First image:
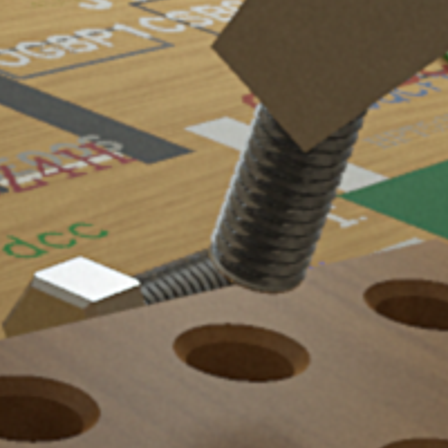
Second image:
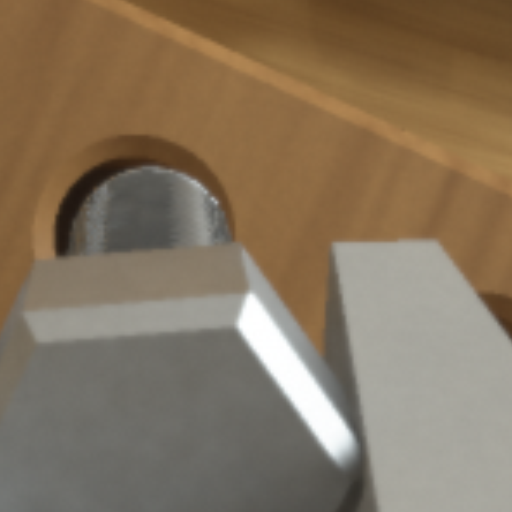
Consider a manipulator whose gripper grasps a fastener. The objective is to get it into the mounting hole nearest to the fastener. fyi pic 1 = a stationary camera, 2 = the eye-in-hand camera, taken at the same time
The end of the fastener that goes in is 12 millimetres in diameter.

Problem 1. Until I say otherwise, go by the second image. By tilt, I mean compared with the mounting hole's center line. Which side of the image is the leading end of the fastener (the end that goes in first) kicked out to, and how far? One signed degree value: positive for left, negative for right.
-6°
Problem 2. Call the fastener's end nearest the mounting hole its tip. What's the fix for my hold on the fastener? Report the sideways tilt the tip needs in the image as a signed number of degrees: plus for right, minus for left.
-6°
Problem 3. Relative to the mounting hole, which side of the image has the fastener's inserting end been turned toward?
Right
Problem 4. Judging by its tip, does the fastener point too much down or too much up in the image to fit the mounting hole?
up
